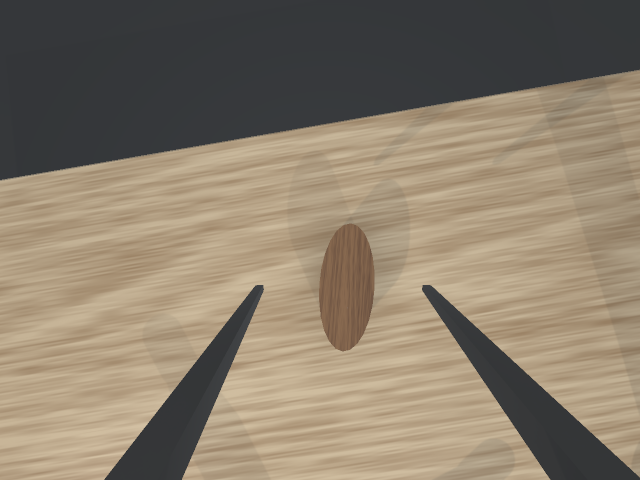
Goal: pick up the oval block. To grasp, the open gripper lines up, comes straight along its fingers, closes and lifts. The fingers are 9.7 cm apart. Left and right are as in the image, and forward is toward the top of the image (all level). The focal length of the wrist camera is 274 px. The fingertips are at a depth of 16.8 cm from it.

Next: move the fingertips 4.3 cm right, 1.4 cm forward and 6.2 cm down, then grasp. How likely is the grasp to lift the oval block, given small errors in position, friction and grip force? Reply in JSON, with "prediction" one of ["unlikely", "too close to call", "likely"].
{"prediction": "unlikely"}

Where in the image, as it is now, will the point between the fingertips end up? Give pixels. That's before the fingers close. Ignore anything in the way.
[389, 261]

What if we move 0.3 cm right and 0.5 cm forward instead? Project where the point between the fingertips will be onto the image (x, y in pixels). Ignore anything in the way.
[346, 279]

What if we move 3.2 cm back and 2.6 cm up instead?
[345, 355]
